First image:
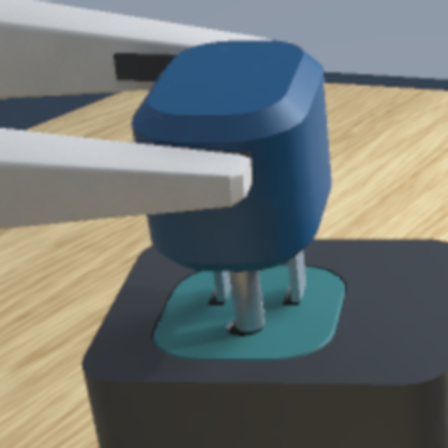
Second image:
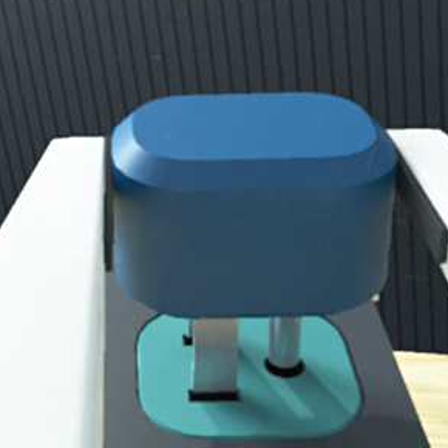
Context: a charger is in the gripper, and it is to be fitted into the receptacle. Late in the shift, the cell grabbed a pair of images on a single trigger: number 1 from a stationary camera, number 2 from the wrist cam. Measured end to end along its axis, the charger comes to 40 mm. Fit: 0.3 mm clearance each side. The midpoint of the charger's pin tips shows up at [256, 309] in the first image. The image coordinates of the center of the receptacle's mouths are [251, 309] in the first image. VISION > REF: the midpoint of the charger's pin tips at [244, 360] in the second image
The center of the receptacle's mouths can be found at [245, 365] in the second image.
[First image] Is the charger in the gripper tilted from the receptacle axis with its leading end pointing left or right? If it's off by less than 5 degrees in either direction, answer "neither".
neither
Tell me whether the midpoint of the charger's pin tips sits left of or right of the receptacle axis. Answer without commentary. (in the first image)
right
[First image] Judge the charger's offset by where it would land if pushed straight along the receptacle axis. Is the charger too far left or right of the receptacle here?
right
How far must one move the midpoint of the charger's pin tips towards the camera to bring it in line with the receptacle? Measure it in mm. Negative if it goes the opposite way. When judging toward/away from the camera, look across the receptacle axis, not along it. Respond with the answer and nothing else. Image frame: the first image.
0
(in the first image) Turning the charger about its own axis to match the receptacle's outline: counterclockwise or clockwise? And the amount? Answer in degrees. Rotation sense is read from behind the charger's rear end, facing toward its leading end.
0 degrees
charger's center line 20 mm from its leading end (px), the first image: [243, 197]
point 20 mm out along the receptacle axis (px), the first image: [237, 198]
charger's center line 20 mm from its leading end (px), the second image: [247, 247]
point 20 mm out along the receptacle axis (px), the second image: [248, 252]
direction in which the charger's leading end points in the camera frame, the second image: [0.03, 0.92, 0.39]
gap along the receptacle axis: 0 mm
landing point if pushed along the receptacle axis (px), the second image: [244, 361]
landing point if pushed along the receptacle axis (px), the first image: [257, 309]
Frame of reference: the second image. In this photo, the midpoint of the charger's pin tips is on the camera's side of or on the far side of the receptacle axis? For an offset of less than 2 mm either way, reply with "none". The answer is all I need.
none
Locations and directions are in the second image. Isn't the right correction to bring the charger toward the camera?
Yes
